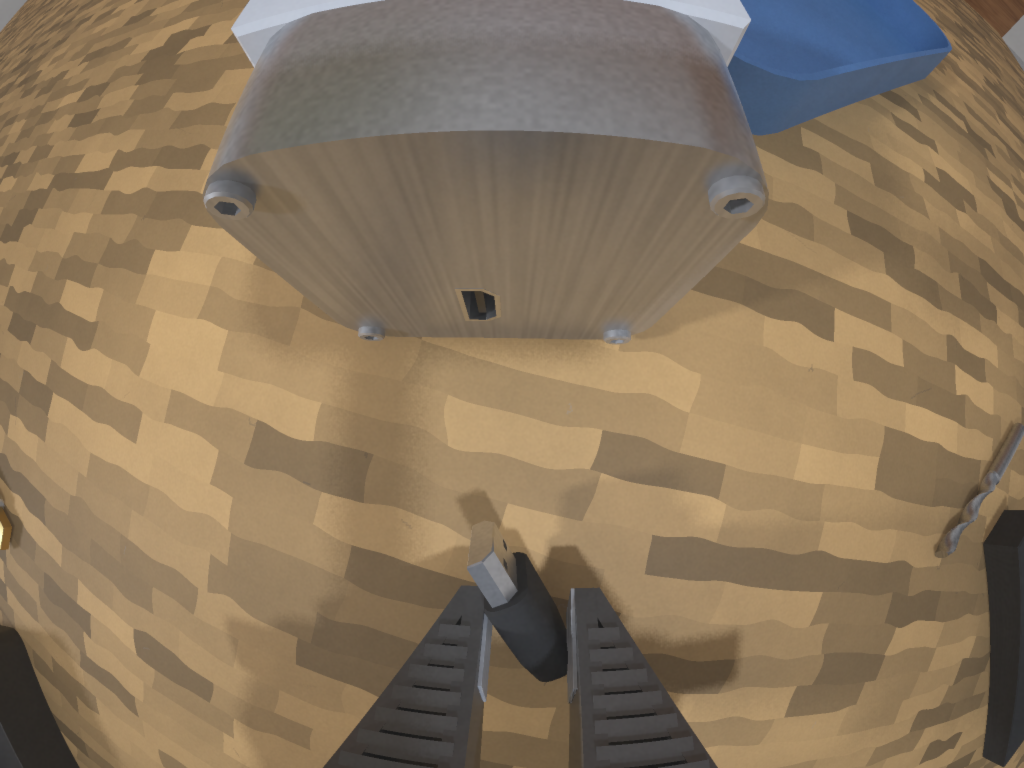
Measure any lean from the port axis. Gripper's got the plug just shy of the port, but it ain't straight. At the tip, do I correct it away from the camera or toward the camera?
Away

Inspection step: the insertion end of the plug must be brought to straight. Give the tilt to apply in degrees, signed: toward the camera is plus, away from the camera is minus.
-17°

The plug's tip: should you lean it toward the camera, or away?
away

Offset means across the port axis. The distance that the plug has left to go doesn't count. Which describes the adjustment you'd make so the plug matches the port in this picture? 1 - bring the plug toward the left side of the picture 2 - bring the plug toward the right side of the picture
1

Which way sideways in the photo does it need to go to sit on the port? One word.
left

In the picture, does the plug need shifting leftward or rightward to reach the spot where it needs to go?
It needs shifting leftward.

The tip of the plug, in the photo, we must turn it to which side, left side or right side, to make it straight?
right

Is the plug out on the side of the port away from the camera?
Yes

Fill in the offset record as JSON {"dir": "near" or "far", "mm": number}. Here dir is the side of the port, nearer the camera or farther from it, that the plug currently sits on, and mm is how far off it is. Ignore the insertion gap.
{"dir": "far", "mm": 4}
